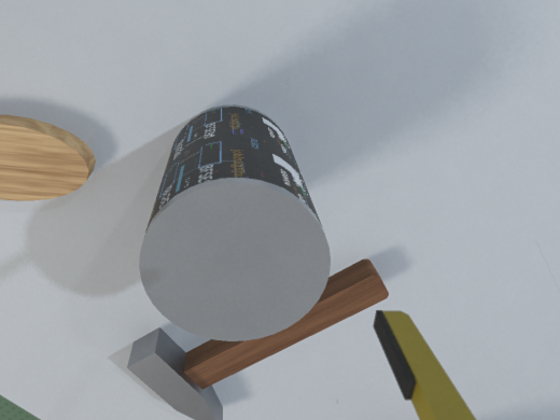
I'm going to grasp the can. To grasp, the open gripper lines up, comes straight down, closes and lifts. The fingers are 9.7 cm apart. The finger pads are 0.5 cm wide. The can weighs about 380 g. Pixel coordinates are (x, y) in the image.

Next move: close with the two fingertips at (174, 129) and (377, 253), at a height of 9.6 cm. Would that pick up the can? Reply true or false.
false
